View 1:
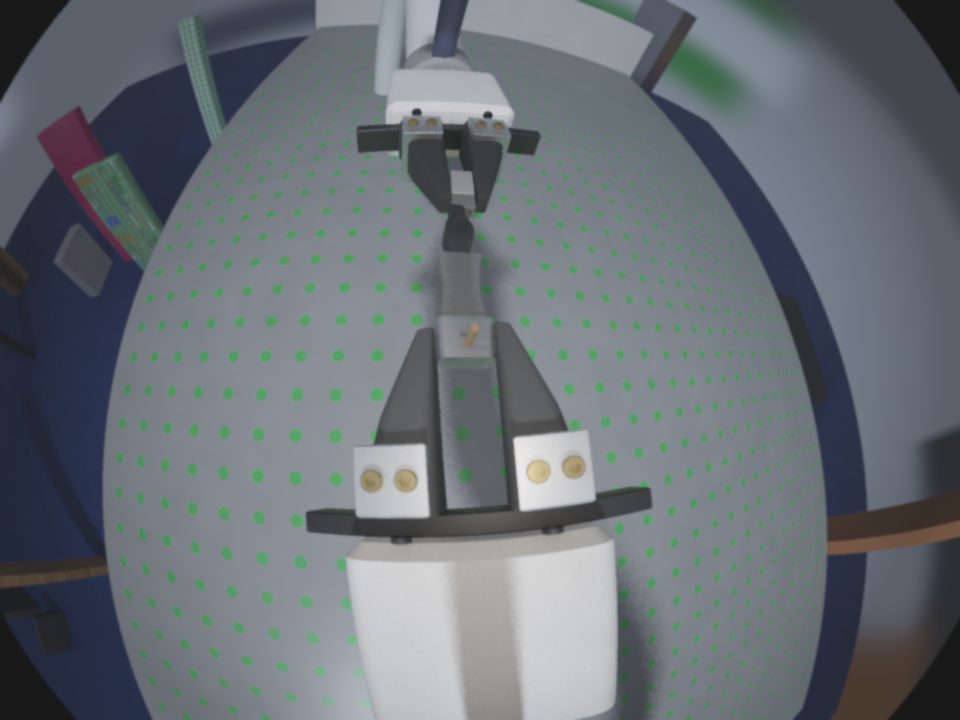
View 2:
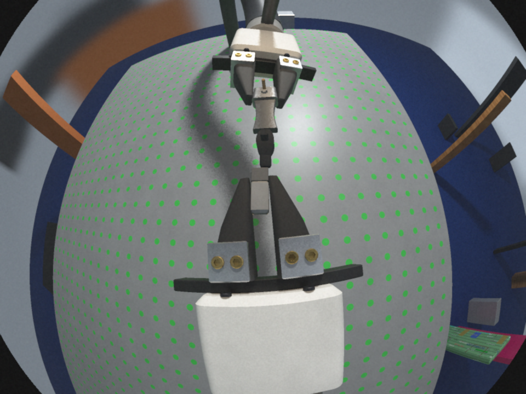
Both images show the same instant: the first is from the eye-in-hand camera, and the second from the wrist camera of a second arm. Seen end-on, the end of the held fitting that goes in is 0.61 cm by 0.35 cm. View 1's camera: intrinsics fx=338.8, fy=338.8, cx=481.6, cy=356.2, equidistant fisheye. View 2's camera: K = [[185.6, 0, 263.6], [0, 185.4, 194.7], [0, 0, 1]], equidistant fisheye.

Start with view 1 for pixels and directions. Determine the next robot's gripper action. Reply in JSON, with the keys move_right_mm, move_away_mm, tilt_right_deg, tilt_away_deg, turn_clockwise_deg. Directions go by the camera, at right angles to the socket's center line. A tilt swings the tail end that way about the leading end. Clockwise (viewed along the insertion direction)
{"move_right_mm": 2.5, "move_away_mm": 3.3, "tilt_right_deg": 0, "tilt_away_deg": 0, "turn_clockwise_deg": -2}

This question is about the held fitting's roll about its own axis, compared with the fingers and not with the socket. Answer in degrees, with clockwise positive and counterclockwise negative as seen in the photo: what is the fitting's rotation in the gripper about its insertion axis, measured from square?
+13°

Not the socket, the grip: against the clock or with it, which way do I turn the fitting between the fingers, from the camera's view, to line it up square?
against
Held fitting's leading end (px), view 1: (456,207)
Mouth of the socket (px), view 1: (463,212)
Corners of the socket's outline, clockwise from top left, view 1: (455,208), (472,209), (470,216), (454,215)
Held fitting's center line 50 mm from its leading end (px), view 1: (463,326)
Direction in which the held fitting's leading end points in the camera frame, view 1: [-0.08, -0.92, 0.37]
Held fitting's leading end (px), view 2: (265,167)
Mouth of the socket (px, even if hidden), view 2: (260,169)
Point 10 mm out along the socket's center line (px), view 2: (260,154)
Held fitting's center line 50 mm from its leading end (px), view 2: (265,102)
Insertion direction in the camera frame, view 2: [0.00, 0.94, -0.33]
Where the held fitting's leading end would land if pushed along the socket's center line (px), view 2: (265,167)
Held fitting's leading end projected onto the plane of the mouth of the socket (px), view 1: (456,206)
